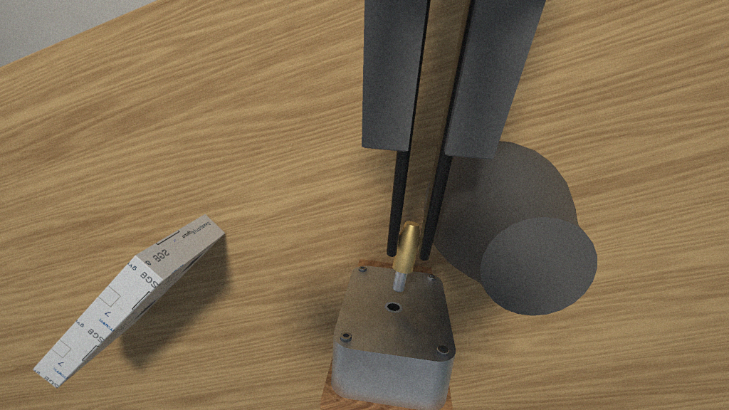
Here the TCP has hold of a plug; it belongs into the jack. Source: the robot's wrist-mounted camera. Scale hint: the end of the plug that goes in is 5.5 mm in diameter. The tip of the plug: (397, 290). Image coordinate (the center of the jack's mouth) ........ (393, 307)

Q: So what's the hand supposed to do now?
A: Swing the plug's back end 5° left and 4° closer to the camera, pivoting on its tip. Move the plug 1.0 mm left and 1.4 mm closer to the camera. Then guide it straight in.

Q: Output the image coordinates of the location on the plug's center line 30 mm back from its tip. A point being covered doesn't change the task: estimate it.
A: (411, 229)

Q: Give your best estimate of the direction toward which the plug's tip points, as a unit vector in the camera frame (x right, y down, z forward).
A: [-0.17, 0.95, 0.26]

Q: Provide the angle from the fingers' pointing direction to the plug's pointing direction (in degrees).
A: 28°

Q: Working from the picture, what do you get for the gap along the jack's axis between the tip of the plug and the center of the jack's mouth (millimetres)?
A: 8.6 mm

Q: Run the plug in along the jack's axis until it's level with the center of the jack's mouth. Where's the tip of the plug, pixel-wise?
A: (395, 305)
